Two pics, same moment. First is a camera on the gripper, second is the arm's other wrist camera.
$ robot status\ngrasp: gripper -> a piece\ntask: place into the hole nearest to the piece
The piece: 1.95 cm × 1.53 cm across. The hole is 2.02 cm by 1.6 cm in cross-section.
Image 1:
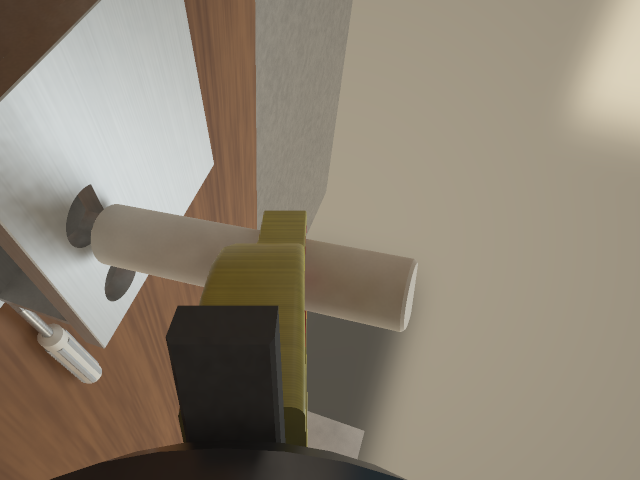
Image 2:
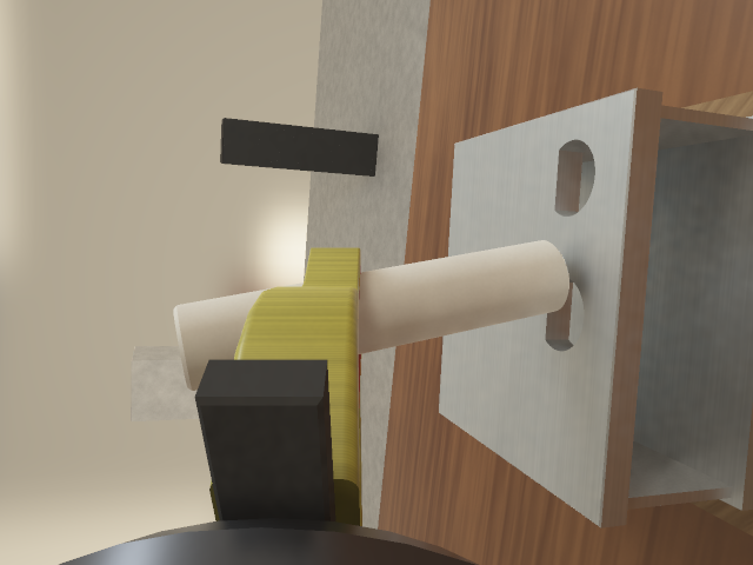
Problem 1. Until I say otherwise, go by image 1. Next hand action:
Swing the piece's rear end 5° toward the bottom of the picture and 10° further from the camera, pivoting on its tip. Turn it 35° anticlockwise, as seen from its rear end. Move the piece 3.2 mm toward the top of the picture and 9.7 mm nearer to the camera. Then guide it straight in.
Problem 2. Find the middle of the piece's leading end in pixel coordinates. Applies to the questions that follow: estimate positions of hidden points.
(111, 233)
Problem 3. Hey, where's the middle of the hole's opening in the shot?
(88, 215)
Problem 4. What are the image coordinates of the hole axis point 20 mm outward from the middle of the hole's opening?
(149, 235)
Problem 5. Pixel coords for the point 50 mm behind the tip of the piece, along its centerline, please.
(253, 263)
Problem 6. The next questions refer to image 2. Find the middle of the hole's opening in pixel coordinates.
(560, 313)
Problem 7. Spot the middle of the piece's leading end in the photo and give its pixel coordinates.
(549, 275)
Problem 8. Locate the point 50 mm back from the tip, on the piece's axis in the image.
(373, 310)
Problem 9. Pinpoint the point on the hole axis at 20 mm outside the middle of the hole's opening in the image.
(494, 312)
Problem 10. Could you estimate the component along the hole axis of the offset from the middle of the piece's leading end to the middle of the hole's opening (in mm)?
3.3 mm
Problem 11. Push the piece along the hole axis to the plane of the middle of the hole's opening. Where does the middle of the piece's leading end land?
(559, 275)
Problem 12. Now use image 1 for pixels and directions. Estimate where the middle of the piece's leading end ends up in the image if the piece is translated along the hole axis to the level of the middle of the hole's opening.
(101, 230)
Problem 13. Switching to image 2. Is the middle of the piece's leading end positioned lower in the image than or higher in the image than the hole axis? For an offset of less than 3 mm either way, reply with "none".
Higher
